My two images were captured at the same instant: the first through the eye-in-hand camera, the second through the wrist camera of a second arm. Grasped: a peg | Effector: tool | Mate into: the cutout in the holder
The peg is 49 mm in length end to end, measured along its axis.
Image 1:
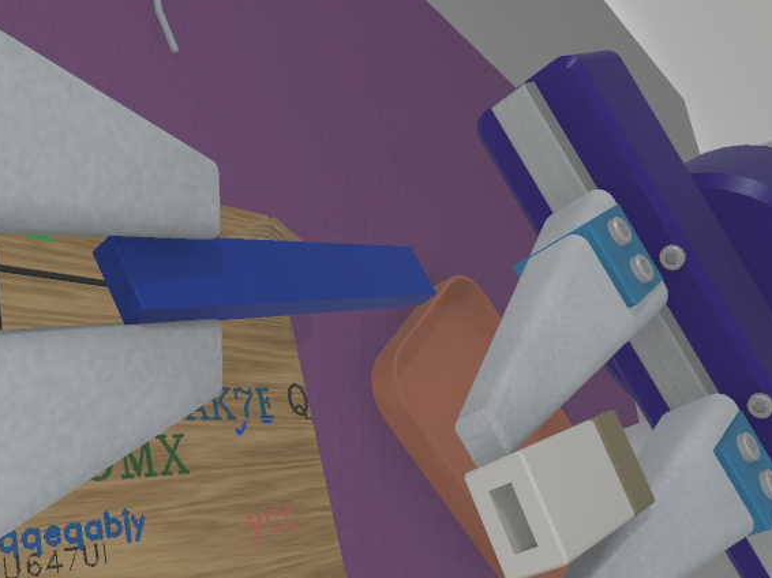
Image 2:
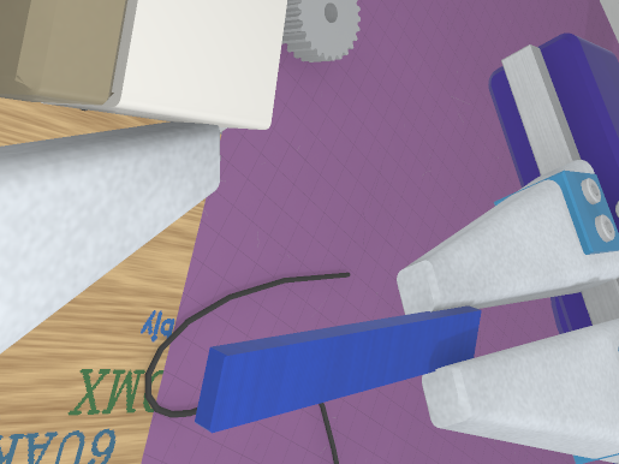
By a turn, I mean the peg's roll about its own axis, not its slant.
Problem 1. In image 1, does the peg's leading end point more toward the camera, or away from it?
Away

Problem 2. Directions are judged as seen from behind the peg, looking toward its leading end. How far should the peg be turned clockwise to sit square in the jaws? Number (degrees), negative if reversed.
32
